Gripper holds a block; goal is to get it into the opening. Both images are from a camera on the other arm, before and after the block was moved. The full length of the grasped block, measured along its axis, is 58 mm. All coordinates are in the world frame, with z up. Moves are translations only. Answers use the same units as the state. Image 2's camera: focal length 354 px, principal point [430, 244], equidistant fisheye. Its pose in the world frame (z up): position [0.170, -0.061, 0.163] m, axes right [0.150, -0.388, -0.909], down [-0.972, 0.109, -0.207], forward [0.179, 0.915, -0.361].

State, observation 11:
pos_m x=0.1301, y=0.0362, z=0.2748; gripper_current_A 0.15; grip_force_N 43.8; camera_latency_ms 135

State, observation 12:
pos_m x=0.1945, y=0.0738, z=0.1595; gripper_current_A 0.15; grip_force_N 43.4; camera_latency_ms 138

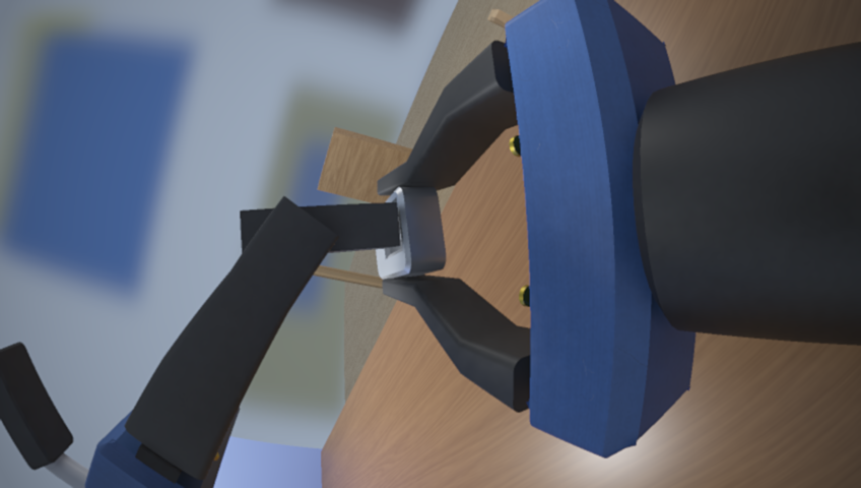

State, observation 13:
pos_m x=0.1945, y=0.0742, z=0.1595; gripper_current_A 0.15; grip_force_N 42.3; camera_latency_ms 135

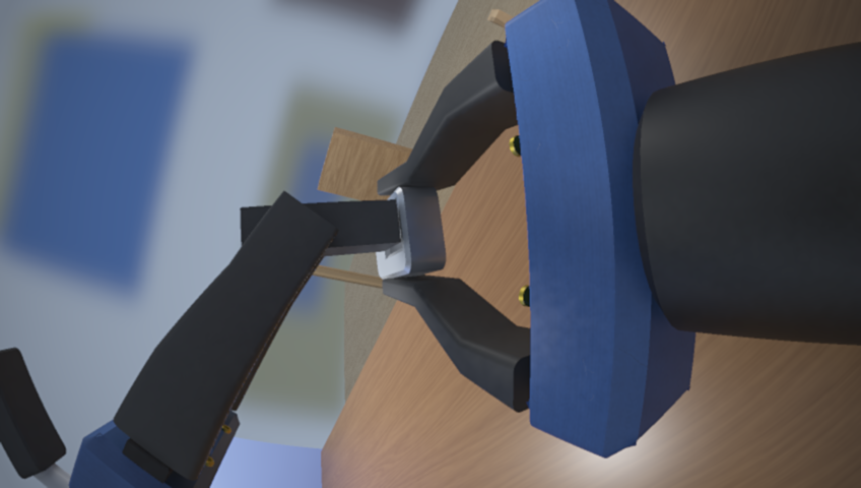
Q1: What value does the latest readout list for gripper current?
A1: 0.15 A
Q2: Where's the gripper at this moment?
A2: x=0.1945, y=0.0742, z=0.1595
